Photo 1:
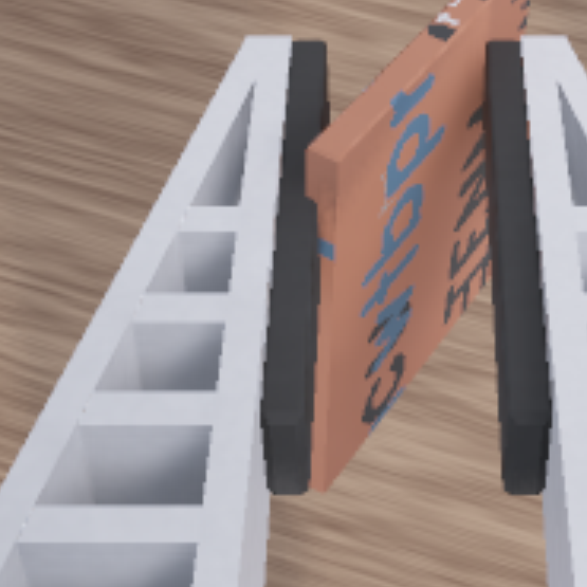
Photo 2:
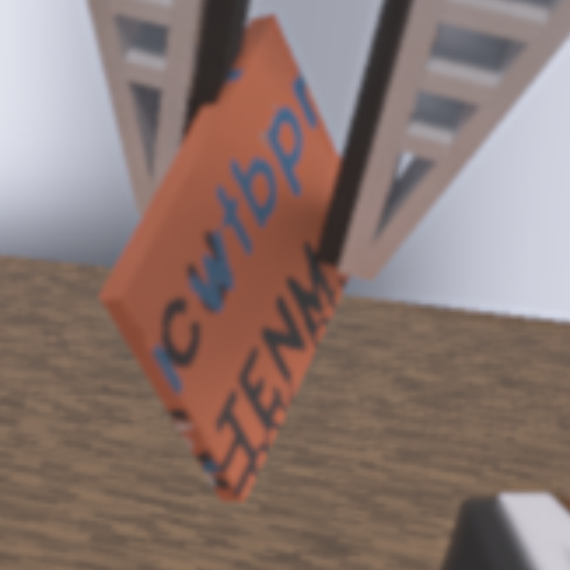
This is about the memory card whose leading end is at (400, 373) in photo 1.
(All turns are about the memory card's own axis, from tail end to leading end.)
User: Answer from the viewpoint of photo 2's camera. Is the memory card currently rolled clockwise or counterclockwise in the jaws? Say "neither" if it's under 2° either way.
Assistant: Counterclockwise
